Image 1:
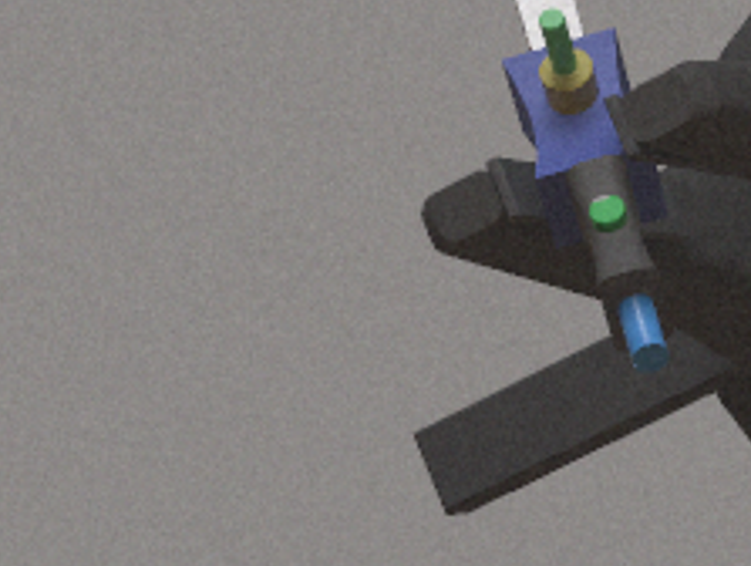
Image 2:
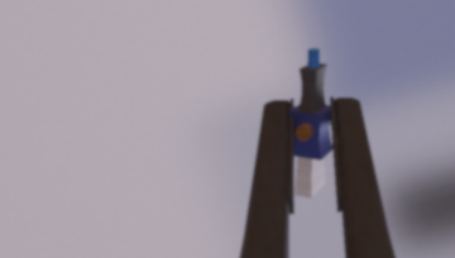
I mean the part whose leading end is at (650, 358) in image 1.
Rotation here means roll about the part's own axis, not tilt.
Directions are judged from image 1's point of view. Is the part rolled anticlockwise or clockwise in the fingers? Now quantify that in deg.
Clockwise, 22.5°
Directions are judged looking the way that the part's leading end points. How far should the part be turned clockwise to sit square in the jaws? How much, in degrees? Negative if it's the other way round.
22.5
